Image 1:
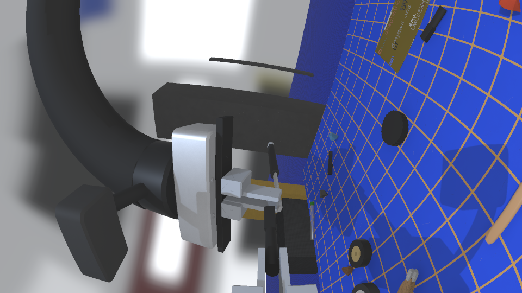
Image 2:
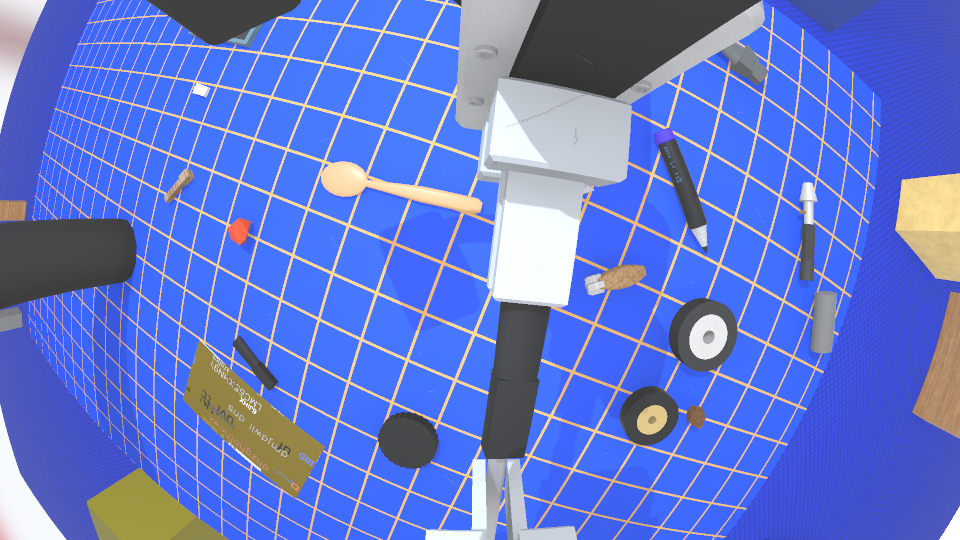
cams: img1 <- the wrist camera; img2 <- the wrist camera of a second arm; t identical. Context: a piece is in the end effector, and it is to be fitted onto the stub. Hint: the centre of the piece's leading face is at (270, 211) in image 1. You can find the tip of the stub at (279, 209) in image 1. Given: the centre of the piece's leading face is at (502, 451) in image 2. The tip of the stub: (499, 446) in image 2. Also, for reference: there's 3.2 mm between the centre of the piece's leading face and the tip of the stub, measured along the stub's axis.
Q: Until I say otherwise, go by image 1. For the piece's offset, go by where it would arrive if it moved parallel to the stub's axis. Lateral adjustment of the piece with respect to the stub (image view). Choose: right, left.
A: Right
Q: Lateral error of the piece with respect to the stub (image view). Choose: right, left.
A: Left
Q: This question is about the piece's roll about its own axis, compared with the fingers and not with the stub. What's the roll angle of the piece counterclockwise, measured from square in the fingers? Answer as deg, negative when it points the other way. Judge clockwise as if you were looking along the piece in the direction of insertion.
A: 7
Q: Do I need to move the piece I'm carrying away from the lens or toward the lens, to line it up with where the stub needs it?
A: I need to move it away from the lens.
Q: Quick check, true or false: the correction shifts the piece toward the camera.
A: False
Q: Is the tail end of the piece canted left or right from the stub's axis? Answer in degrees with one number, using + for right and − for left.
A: -1
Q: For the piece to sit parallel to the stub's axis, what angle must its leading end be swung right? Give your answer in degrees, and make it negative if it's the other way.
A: -1
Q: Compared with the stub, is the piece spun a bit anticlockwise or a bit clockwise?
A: anticlockwise
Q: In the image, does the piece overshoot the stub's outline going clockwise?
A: No.
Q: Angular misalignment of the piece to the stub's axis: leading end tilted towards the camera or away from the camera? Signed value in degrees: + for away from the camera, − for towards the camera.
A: -2
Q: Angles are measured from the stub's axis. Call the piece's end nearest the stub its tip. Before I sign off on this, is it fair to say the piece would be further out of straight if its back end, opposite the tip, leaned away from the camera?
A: Yes
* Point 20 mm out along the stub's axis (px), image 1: (282, 225)
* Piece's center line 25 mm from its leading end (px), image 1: (271, 233)
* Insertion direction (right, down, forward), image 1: [0.00, -0.34, 0.94]
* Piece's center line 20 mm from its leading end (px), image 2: (512, 390)
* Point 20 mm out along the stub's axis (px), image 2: (506, 388)
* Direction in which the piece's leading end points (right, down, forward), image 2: [-0.12, 0.98, 0.14]
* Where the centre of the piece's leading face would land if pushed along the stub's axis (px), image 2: (500, 460)
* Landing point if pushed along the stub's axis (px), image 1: (269, 209)
